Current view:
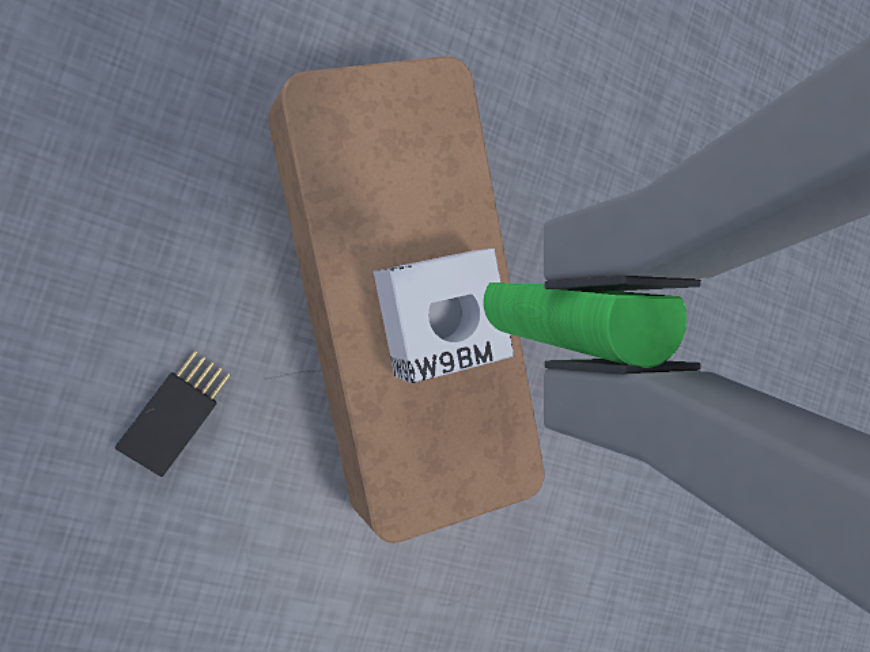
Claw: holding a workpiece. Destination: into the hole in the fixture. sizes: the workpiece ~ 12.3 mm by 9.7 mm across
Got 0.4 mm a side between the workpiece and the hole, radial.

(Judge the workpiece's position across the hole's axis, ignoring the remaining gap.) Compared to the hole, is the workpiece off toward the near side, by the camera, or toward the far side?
Toward the near side, 2.5 mm.
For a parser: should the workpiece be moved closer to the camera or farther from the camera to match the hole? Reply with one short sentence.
It should be moved farther from the camera.
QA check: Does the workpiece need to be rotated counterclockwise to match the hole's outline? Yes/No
Yes
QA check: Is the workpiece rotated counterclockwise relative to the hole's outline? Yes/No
No
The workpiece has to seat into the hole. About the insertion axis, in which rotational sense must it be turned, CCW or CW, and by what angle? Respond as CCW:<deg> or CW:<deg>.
CCW:13
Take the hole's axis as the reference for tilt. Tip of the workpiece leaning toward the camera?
No
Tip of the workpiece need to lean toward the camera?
Yes
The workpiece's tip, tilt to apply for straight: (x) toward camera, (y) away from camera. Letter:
x
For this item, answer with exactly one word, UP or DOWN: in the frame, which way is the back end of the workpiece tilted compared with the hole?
DOWN
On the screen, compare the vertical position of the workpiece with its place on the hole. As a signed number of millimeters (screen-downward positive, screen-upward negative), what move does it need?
+3.5 mm
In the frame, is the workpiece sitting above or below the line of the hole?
Above
